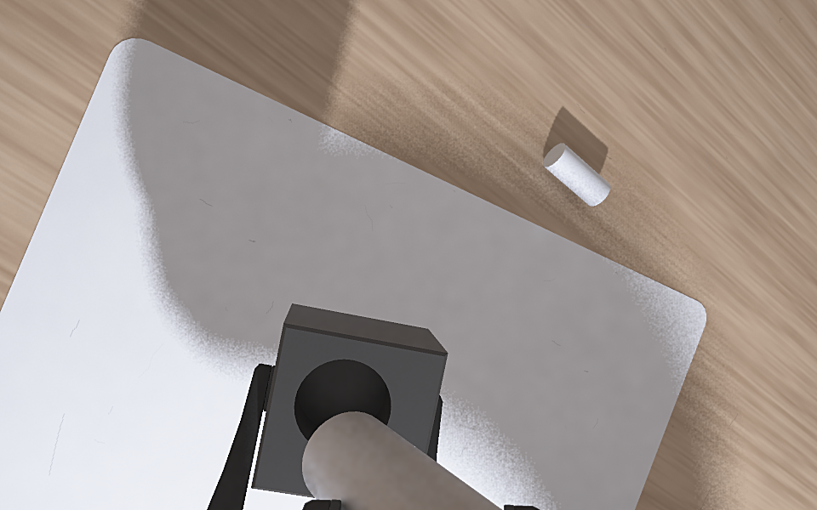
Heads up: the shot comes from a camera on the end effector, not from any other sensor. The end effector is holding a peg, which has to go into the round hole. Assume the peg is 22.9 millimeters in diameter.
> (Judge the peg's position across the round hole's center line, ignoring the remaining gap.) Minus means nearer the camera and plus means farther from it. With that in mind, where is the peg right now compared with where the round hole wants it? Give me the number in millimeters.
+4 mm

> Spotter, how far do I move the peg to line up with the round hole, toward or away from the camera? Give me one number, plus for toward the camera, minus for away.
+4 mm

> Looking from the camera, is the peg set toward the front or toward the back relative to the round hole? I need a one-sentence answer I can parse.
It is set toward the back.

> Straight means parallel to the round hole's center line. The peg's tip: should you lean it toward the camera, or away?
away

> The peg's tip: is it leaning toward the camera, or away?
toward

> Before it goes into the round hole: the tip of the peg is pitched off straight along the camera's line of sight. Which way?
Toward the lens

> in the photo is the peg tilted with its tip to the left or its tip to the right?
left

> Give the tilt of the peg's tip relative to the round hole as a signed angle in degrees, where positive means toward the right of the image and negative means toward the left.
-20°
